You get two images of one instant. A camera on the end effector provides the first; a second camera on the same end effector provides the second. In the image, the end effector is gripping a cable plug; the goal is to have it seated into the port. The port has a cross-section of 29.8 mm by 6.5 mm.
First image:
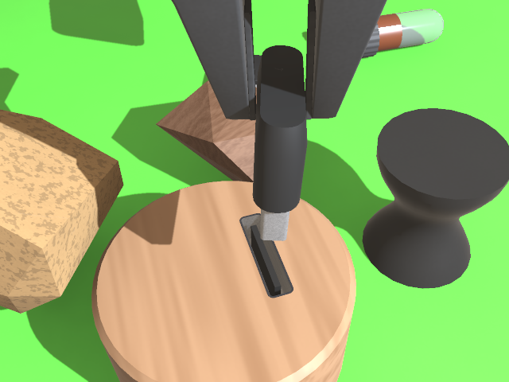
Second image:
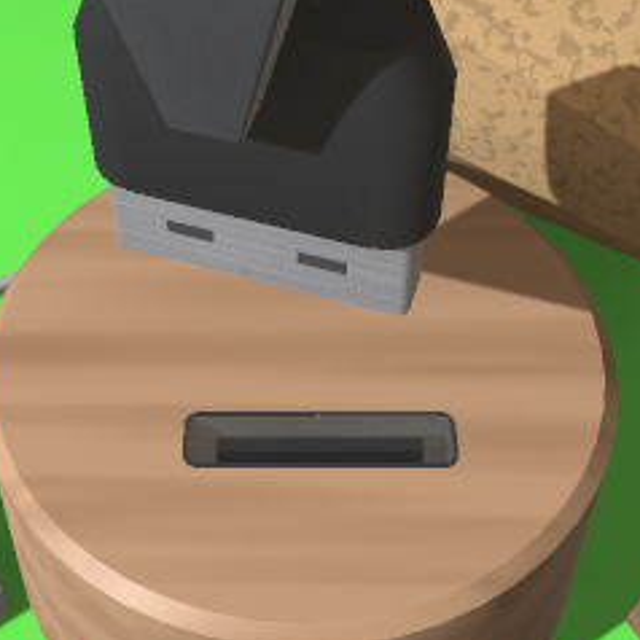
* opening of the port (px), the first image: [265, 252]
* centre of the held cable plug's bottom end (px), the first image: [273, 194]
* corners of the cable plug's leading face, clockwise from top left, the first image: [262, 153], [285, 153], [286, 241], [260, 240]
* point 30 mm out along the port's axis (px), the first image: [264, 182]
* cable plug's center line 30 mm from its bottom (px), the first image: [281, 97]
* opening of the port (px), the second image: [319, 439]
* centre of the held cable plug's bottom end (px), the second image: [267, 258]
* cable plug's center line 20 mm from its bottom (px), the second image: [262, 113]
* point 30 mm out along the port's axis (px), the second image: [326, 263]
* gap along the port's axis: 32 mm
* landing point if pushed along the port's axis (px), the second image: [268, 443]
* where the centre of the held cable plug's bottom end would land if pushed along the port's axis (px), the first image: [273, 267]
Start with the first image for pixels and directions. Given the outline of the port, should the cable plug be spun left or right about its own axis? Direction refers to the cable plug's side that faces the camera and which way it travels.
right
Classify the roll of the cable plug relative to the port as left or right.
left
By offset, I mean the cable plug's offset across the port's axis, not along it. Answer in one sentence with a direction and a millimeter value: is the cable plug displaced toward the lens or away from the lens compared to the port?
It is displaced 5 mm toward the lens.
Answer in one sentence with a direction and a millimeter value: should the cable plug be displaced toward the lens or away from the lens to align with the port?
It should be displaced 5 mm away from the lens.
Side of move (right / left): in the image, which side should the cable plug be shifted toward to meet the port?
Left
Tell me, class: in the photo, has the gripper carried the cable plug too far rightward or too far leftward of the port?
It has carried it too far rightward.
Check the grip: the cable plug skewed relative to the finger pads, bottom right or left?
left
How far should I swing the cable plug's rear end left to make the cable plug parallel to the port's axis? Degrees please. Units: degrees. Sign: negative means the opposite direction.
3
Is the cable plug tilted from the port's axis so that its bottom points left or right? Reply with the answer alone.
left
